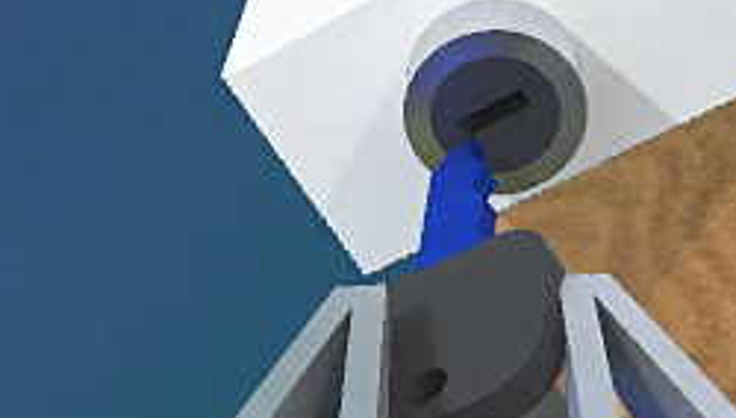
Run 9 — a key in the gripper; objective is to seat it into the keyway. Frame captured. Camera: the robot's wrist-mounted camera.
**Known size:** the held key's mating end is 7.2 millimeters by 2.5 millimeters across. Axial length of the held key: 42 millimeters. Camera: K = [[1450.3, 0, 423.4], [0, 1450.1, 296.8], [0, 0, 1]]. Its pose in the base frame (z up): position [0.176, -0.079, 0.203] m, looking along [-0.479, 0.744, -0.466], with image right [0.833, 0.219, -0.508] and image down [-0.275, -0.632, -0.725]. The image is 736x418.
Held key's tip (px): (470, 151)
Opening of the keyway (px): (495, 115)
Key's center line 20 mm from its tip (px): (454, 270)
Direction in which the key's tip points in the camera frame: [0.09, -0.62, 0.78]
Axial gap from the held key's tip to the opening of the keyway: 2 mm
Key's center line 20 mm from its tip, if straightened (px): (467, 257)
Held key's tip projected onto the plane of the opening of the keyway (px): (470, 143)
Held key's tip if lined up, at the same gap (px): (495, 123)
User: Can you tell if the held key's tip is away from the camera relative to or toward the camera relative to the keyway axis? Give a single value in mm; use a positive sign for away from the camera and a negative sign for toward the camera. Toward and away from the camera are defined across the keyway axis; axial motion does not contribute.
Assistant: 3
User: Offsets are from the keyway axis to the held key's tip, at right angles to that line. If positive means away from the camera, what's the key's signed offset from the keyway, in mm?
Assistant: +3 mm
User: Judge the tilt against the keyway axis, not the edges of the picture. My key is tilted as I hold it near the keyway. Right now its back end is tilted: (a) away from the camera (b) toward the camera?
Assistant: a
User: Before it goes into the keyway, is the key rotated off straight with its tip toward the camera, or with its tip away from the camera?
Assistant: It's rotated with its tip toward the camera.
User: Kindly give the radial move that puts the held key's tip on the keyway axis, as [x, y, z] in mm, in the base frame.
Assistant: [3.7, 0.8, 1.5]
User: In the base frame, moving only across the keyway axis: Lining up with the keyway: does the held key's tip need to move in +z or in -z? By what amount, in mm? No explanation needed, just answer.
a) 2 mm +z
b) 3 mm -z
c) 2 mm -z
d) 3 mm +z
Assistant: a
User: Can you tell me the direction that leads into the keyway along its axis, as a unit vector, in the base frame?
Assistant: [-0.21, 0.98, 0.00]
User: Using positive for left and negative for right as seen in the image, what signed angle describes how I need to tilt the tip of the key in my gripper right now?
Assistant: 3°
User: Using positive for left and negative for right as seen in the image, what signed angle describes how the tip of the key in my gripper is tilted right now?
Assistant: -3°
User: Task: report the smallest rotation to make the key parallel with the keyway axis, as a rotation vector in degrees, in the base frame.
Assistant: [-2, 0, 5]
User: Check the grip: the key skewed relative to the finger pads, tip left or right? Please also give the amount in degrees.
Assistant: 6° right
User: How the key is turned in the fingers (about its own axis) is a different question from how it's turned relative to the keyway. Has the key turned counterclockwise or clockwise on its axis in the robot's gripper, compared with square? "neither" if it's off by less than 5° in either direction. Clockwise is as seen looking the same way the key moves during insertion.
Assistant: Counterclockwise
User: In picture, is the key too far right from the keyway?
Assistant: No
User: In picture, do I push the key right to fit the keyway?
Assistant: Yes
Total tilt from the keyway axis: 5°
